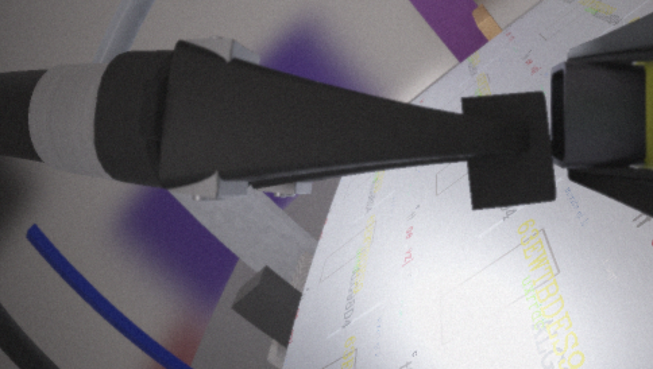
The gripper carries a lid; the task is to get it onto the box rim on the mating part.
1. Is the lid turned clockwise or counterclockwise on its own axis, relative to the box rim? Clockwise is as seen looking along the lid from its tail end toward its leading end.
Counterclockwise
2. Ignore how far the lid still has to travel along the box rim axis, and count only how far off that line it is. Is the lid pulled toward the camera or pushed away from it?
pushed
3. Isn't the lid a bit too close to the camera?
No
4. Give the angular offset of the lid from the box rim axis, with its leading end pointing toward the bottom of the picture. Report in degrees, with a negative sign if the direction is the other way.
-5
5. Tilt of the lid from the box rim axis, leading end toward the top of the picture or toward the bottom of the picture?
Up
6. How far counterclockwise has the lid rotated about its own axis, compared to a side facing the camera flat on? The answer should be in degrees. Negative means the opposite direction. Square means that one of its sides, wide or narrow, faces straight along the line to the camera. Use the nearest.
3
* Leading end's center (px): [543, 147]
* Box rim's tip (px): [557, 115]
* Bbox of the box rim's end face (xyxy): [550, 59, 565, 170]
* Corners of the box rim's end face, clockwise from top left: [550, 68], [565, 59], [565, 170], [550, 161]
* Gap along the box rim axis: 2.9 mm
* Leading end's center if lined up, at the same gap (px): [547, 115]
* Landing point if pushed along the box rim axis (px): [553, 147]
